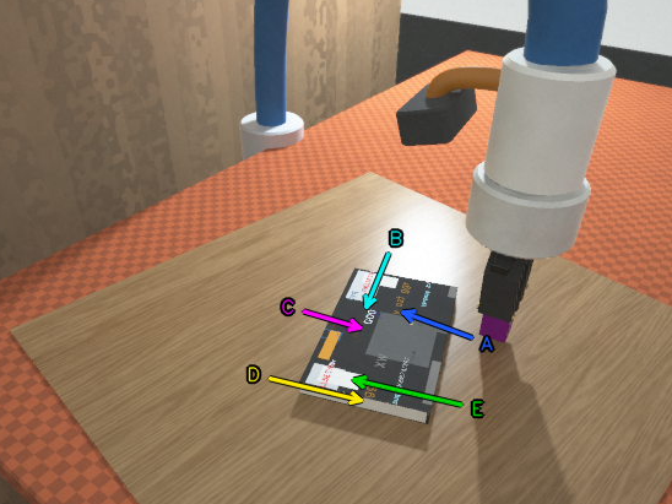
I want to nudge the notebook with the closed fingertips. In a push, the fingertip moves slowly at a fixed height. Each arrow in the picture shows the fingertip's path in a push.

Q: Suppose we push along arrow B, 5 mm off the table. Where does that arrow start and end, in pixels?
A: From (388, 254) to (366, 306)

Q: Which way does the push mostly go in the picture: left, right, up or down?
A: down

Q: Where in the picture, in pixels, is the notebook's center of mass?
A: (386, 335)

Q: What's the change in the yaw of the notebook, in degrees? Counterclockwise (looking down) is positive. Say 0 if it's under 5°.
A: 9
